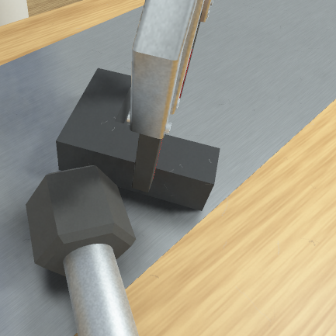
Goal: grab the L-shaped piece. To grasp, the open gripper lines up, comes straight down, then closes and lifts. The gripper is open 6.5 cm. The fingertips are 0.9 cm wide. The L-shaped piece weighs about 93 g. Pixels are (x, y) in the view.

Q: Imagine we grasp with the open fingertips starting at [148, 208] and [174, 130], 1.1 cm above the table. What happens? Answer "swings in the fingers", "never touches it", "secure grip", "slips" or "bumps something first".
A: secure grip
